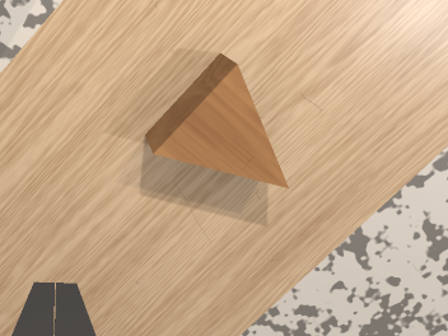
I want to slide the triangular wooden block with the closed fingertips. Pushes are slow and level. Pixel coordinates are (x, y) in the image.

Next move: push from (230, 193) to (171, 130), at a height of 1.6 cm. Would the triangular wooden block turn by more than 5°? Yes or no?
Yes
